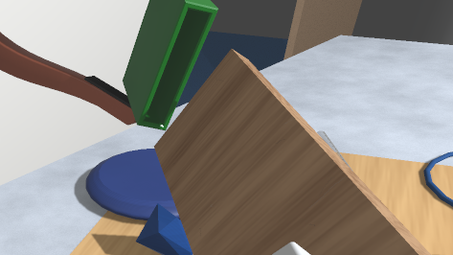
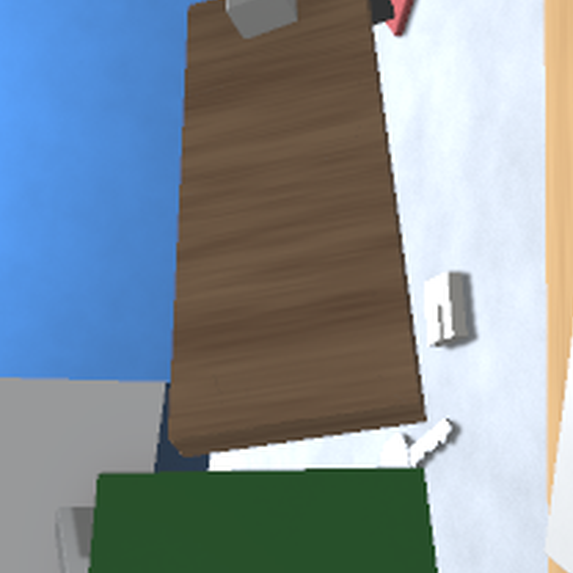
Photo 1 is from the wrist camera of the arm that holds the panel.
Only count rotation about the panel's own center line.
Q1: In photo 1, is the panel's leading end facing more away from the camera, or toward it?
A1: Away
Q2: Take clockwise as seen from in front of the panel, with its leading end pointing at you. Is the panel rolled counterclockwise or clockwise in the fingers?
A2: Clockwise
